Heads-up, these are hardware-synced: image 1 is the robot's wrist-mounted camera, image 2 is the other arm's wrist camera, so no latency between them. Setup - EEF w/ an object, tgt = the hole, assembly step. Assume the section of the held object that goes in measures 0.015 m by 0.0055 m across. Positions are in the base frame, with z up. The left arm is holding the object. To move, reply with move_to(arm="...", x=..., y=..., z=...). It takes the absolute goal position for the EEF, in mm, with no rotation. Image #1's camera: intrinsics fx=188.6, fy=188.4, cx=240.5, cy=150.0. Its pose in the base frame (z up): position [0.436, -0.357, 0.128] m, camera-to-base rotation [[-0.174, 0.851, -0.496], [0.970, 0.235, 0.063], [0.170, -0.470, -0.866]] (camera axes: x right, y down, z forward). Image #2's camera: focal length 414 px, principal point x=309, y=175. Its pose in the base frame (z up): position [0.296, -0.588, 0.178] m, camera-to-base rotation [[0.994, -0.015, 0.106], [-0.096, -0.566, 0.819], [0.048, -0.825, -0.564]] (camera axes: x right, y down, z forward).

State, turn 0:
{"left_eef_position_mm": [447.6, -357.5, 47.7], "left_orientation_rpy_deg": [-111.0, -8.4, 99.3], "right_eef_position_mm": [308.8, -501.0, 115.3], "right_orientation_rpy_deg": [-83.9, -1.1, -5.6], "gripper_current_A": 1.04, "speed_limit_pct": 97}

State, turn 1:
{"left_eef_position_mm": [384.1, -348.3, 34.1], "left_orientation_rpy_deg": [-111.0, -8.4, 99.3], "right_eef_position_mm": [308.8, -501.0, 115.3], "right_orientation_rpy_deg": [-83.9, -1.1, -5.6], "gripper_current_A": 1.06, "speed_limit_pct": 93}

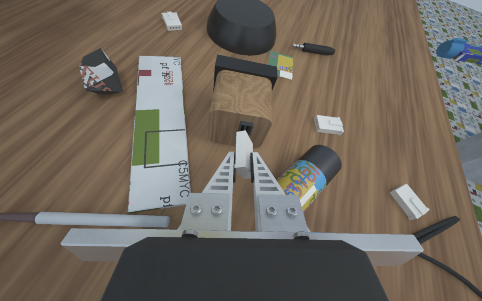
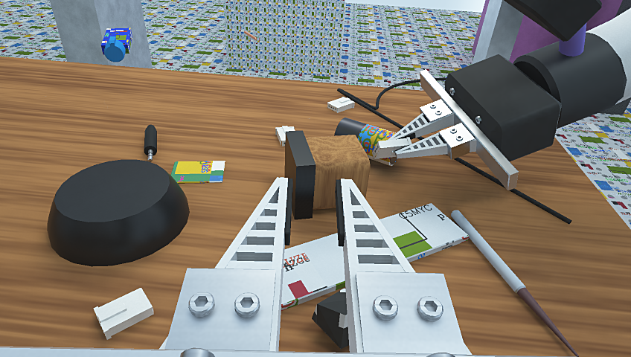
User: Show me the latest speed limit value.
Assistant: 93%

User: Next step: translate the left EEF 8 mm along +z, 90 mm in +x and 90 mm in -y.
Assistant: move_to(arm="left", x=474.1, y=-438.3, z=42.1)
